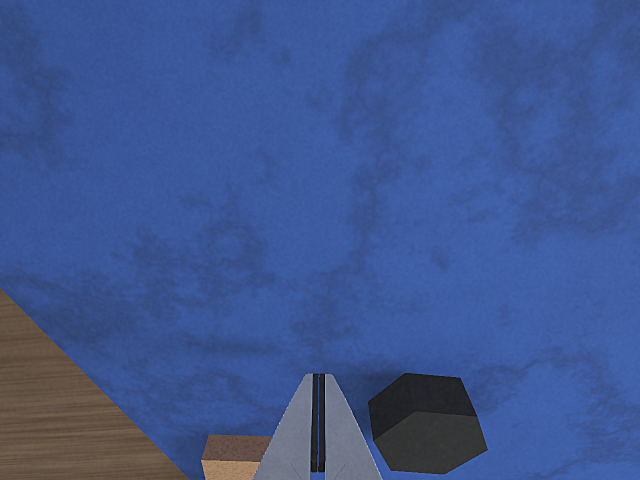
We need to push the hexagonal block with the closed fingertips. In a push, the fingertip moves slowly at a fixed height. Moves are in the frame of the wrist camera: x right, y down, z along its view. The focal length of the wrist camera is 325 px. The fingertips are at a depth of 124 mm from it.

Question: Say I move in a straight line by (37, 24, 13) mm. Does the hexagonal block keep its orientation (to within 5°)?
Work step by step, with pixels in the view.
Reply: The push goes from (318, 378) to (407, 422).
In the view, it goes mostly right.
The center of mass is at (425, 424). Projected to the push's height, it's at (427, 433).
The push's line passes through the center of mass.
Pushing right, through the center of mass, slides it with almost no turn.
Answer: Yes

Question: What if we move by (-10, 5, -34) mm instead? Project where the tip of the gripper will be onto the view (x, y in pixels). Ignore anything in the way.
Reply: (283, 448)

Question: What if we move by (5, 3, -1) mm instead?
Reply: (332, 387)

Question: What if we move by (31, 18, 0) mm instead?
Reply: (400, 426)
